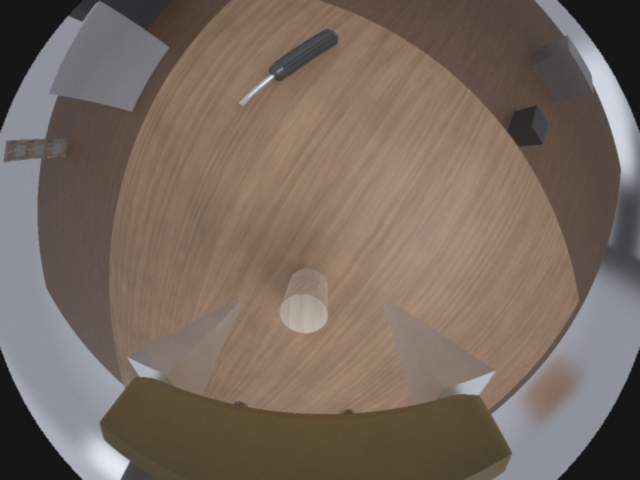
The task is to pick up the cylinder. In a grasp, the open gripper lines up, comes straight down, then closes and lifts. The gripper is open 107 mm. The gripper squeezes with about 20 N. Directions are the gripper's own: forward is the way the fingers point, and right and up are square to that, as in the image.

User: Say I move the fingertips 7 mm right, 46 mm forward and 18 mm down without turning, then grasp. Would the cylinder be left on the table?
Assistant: No

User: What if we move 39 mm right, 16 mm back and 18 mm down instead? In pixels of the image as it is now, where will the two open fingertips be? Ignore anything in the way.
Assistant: (290, 338) and (433, 330)

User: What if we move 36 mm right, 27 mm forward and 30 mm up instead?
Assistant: (290, 255) and (419, 253)

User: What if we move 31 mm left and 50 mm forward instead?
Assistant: (230, 274) and (338, 277)

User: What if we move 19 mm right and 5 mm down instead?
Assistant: (265, 309) and (406, 308)
